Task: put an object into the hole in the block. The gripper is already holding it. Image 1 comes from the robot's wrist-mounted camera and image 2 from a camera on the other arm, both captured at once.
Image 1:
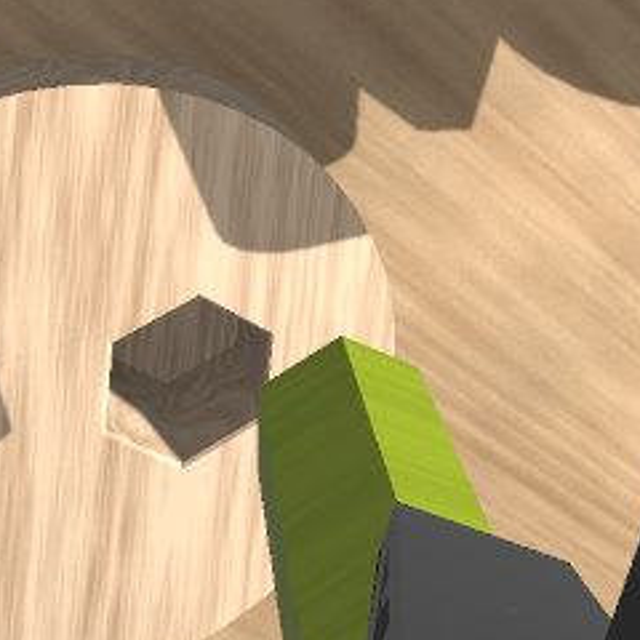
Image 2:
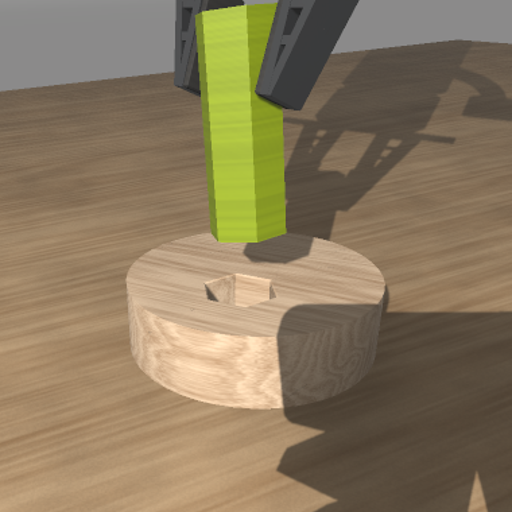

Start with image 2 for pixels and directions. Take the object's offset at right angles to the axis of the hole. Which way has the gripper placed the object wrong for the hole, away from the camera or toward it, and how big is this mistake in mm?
Toward the camera, 17.3 mm.
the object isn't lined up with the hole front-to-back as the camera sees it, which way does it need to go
back, away from the camera
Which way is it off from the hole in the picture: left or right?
Right
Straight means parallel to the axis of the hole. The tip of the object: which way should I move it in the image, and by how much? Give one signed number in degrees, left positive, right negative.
5°
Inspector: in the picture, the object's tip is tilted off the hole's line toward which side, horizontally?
Right
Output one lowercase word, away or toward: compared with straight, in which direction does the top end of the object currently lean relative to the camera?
away
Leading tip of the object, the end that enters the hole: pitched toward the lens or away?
Toward the lens
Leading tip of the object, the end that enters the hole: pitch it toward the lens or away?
Away
